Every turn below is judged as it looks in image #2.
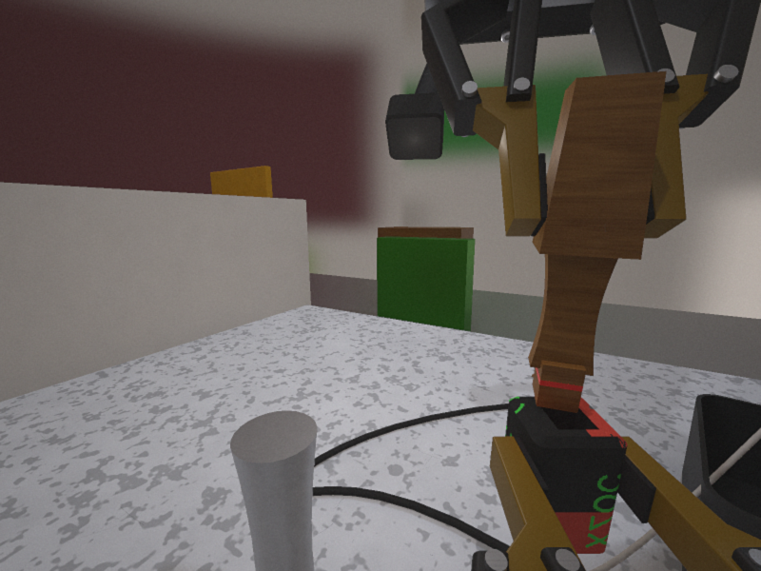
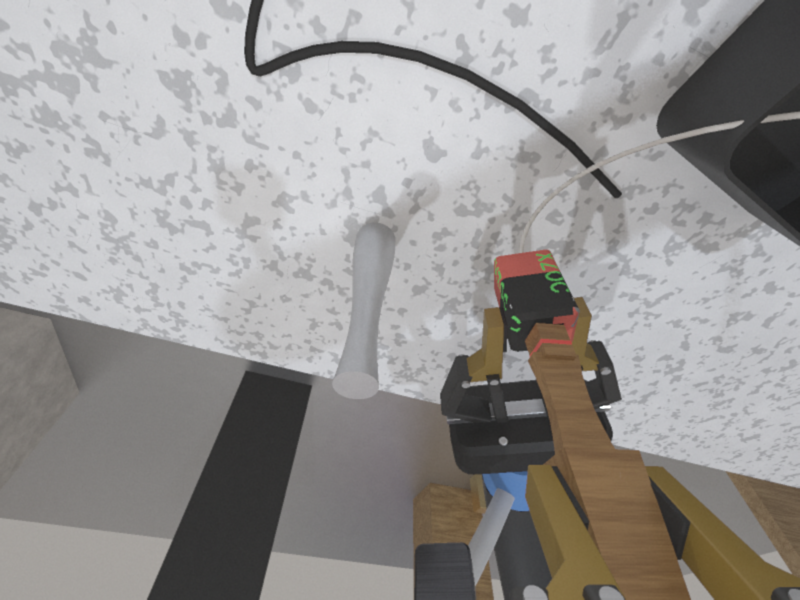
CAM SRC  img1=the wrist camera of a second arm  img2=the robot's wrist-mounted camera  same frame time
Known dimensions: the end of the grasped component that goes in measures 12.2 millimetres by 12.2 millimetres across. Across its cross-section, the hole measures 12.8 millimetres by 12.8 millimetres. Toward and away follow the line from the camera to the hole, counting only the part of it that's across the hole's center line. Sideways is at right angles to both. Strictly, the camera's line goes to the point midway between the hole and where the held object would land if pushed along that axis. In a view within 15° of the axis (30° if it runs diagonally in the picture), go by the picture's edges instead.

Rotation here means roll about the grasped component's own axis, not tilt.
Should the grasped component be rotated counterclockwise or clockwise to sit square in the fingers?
Counterclockwise
